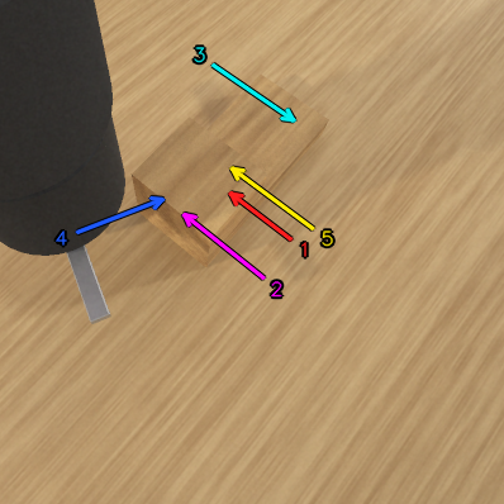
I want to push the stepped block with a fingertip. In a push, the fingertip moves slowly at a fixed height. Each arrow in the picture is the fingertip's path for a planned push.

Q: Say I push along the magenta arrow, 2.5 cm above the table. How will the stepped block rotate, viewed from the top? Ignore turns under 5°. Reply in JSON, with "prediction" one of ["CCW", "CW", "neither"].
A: {"prediction": "CW"}

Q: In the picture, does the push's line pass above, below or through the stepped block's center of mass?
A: Below it

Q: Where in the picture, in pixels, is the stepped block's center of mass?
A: [220, 174]

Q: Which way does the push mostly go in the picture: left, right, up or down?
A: left
